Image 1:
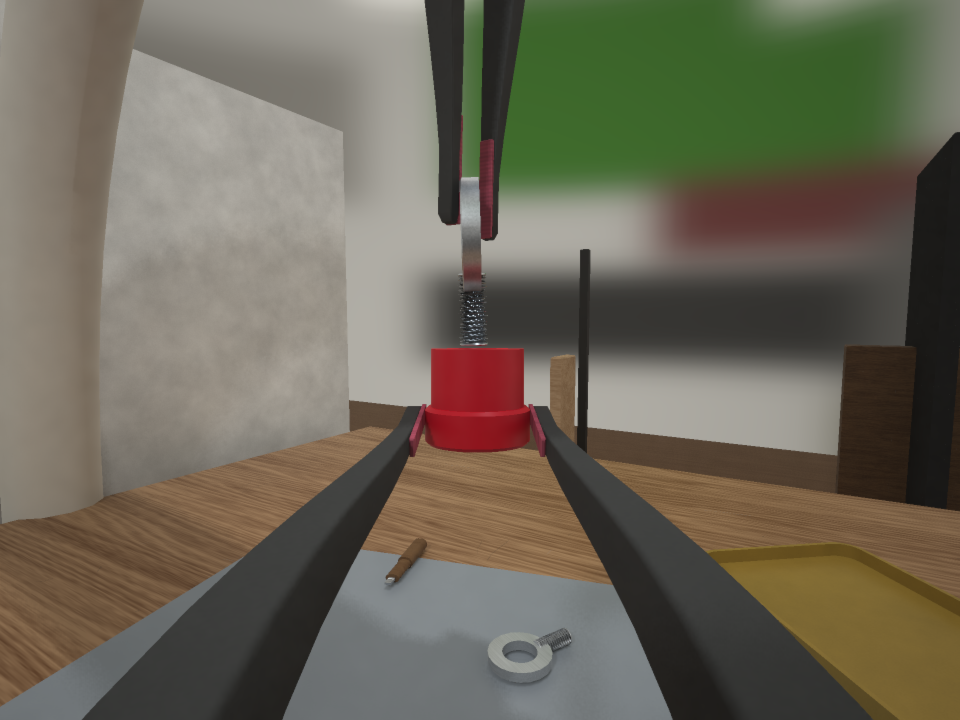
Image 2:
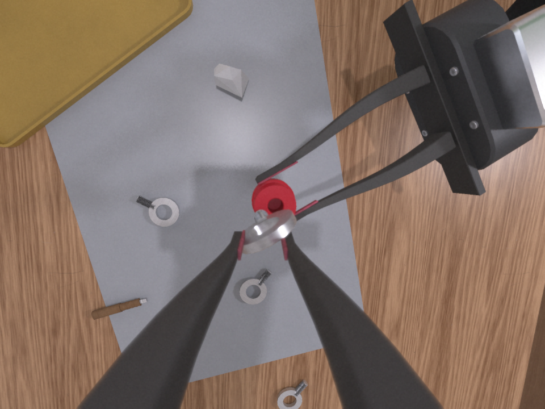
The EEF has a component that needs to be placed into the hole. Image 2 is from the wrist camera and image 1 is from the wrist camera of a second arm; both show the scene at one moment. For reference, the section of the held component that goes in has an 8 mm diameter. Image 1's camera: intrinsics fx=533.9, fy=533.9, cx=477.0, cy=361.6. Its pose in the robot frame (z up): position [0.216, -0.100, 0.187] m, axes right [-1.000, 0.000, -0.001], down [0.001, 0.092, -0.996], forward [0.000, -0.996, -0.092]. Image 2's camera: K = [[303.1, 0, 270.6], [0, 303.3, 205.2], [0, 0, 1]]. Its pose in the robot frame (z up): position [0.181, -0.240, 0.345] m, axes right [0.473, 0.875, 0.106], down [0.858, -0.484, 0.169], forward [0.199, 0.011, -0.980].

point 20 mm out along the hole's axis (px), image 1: (477, 269)
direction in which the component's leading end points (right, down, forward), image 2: [-0.11, -0.20, 0.97]
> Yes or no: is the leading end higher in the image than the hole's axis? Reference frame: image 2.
no
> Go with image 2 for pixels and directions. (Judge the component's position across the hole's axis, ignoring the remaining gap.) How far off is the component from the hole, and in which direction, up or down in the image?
5.4 mm down
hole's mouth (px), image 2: (275, 206)
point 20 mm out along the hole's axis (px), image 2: (278, 214)
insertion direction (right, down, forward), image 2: [-0.06, -0.19, 0.98]
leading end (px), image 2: (261, 216)
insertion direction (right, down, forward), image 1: [0.00, 1.00, 0.04]
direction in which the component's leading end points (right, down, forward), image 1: [0.03, 1.00, 0.08]
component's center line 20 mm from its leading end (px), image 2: (264, 225)
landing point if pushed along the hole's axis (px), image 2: (261, 216)
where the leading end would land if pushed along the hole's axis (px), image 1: (474, 348)
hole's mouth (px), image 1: (477, 348)
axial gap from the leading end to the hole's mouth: 0.8 mm
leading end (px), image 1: (474, 345)
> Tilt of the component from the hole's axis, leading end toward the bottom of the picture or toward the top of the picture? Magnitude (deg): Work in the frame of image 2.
0.4° up
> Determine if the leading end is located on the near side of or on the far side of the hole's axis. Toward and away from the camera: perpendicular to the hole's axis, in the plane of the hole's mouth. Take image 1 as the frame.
far side
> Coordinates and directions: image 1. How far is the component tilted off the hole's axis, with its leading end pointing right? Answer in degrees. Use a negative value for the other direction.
1.7
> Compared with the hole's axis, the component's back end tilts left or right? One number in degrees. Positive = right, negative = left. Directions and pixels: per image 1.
-1.7
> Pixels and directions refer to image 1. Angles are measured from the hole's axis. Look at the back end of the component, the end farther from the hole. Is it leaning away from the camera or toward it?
Toward it
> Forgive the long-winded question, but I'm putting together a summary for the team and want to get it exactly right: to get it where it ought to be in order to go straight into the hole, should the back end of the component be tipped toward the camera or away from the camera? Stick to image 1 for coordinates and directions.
Away
